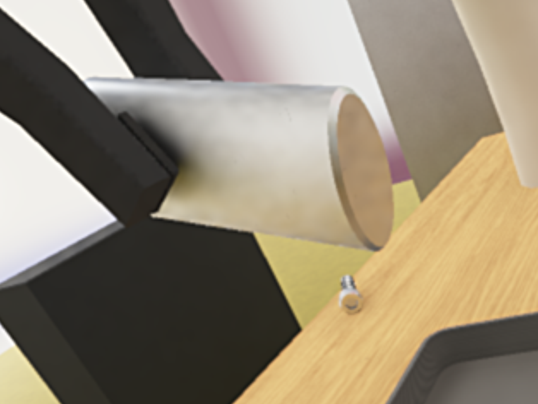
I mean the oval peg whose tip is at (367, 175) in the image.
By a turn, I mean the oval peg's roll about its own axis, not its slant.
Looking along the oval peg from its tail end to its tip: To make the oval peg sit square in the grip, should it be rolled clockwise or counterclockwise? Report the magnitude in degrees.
counterclockwise, 6°
